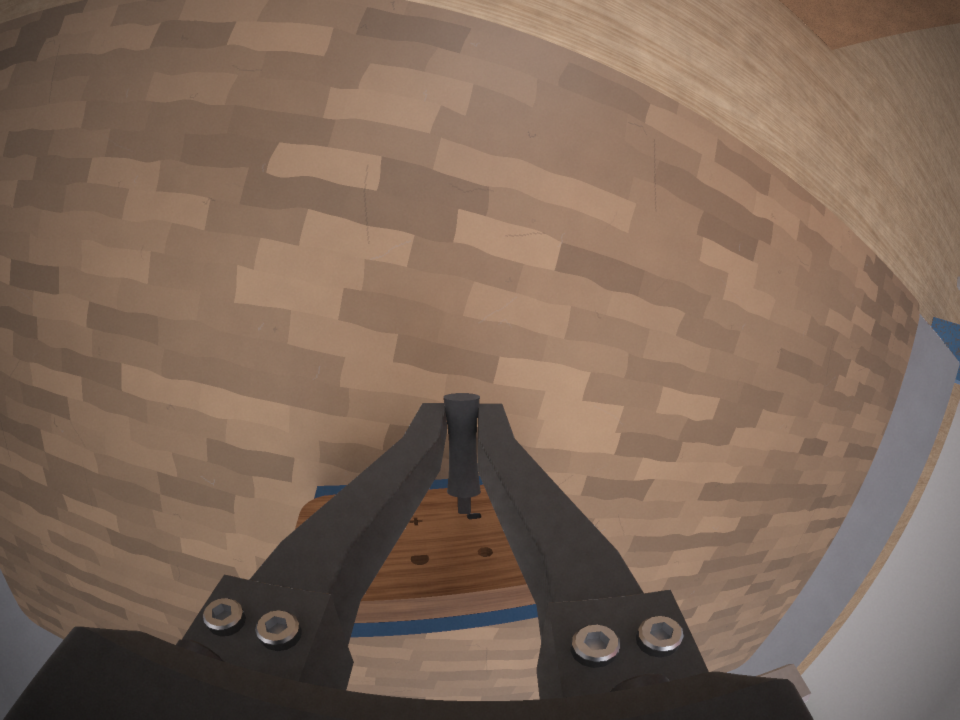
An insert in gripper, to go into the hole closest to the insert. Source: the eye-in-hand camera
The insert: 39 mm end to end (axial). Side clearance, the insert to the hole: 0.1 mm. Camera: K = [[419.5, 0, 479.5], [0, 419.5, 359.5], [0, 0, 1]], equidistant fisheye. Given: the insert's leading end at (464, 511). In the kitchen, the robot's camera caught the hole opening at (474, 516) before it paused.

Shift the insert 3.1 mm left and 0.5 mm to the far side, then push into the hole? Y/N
No. That move goes the wrong way. Swing the insert's rear end 4.1° to the near side, pivoting on its leading end. Roll it 13.5° counterclockwise, as seen from its rear end. Move the insert 3.1 mm right and 0.5 mm to the far side. Then push it straight in.
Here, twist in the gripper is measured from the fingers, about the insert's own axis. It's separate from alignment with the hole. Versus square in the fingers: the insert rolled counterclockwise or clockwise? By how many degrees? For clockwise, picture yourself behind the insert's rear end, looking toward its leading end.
Can't tell exactly from this view: somewhere between 16.0° clockwise and 15.0° counterclockwise. I'd look again from closer, or from another side.
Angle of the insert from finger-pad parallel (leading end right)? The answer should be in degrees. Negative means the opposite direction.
0.7
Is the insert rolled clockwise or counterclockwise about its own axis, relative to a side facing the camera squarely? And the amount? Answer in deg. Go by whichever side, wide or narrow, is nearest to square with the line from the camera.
Can't tell exactly from this view: somewhere between 21.0° clockwise and 10.0° counterclockwise. I'd look again from closer, or from another side.
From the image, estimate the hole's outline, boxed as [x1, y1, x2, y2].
[467, 513, 481, 519]
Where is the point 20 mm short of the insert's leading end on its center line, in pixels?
(462, 456)
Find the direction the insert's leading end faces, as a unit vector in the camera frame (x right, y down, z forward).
[0.01, 0.98, 0.21]
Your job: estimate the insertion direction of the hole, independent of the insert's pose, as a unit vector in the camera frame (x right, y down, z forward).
[0.00, 0.96, 0.28]
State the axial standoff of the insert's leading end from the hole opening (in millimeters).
2.1
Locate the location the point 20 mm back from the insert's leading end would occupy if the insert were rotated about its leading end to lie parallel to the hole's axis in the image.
(463, 458)
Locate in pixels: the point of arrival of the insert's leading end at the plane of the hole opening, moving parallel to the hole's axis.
(464, 517)
